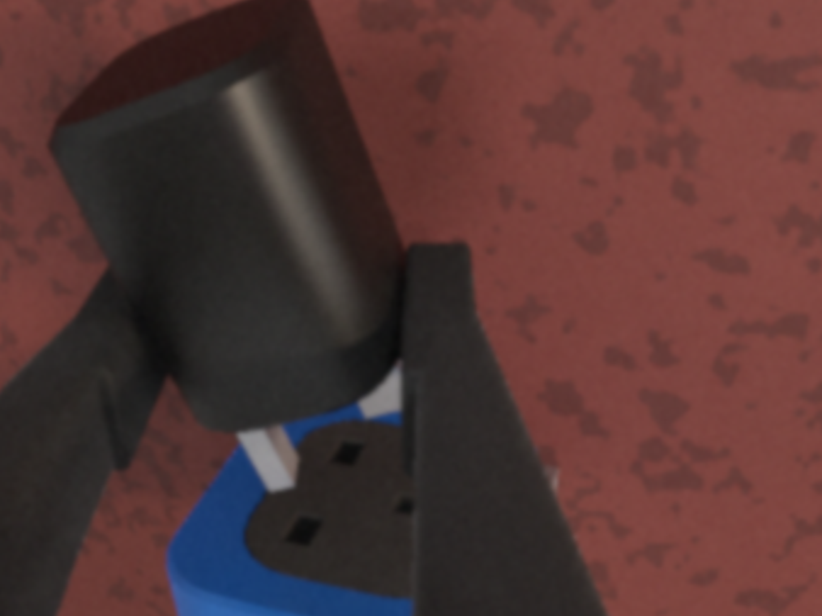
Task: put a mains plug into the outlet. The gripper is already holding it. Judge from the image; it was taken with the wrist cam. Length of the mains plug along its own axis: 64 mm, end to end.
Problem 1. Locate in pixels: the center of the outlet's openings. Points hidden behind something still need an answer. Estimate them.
[377, 498]
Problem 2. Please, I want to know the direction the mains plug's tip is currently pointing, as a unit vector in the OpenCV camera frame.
[0.31, 0.81, 0.49]
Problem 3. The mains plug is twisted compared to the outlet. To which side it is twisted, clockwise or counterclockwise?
Counterclockwise
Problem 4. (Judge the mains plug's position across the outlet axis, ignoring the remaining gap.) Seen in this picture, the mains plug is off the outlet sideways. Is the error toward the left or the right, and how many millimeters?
Toward the left, 4.4 mm
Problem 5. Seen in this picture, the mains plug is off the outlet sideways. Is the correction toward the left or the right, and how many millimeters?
Toward the right, 4.4 mm
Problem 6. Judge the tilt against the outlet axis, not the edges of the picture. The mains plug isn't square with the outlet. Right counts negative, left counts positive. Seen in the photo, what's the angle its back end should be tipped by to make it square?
-18°
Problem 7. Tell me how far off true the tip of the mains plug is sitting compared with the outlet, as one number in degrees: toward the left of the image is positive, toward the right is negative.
-18°
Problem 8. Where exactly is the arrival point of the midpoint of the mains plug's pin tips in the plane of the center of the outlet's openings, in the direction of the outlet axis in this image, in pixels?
[352, 500]
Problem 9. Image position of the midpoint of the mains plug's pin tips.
[347, 417]
